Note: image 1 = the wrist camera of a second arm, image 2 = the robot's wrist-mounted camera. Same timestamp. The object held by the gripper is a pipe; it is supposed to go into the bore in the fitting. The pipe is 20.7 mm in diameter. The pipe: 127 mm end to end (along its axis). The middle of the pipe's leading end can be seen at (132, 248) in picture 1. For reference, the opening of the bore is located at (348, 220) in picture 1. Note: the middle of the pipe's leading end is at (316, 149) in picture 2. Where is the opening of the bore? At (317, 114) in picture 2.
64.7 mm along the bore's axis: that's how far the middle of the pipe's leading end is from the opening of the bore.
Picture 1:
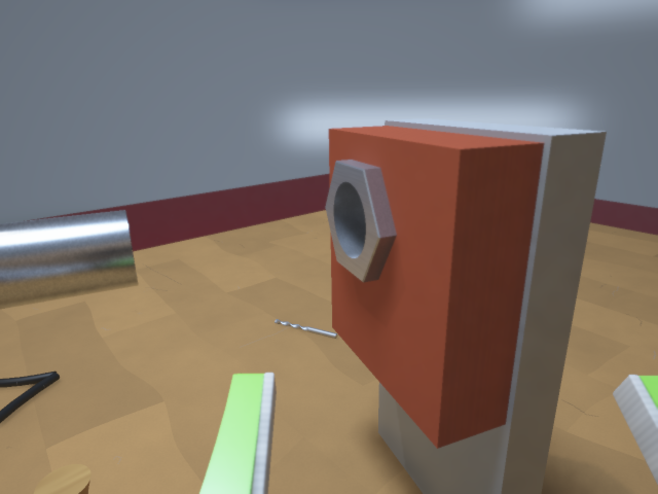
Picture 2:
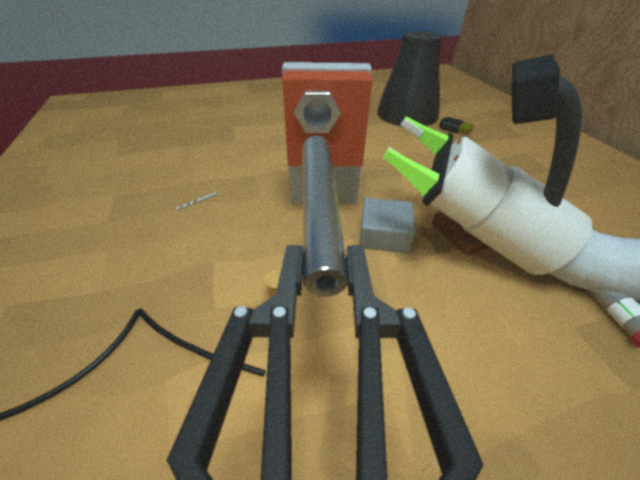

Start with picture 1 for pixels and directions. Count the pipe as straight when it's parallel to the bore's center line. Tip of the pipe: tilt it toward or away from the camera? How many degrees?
Toward, 2°
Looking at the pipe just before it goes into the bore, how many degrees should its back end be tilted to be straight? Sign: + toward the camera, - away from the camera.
-2°
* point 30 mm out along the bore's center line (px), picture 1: (257, 232)
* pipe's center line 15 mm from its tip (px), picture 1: (69, 256)
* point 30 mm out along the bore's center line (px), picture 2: (317, 128)
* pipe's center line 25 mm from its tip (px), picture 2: (317, 166)
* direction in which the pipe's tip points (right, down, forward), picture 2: [-0.04, -0.68, 0.73]
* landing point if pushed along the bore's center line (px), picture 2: (317, 113)
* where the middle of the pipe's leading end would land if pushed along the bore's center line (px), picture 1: (348, 219)
